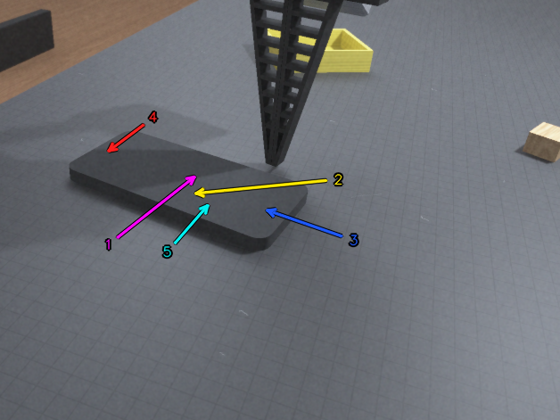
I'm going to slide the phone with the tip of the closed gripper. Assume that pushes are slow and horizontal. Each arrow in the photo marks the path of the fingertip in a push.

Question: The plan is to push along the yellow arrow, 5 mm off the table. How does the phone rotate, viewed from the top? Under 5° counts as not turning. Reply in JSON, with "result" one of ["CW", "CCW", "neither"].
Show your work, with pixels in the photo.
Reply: The push goes from (326, 180) to (196, 193).
In the photo, it goes mostly left.
The center of mass is at (186, 182).
The push's line passes below the center of mass.
Pushing left, below the center of mass, turns it clockwise.
Answer: {"result": "CW"}
